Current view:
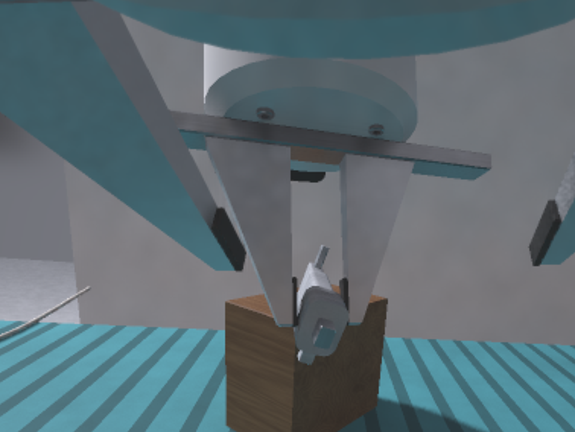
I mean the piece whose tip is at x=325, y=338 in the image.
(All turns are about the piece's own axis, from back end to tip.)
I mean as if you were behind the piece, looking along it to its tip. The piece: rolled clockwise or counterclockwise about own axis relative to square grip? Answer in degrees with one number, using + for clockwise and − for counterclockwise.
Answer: -17

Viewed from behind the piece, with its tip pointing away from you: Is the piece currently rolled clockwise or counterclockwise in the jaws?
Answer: counterclockwise

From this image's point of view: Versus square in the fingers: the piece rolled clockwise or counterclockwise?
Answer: clockwise
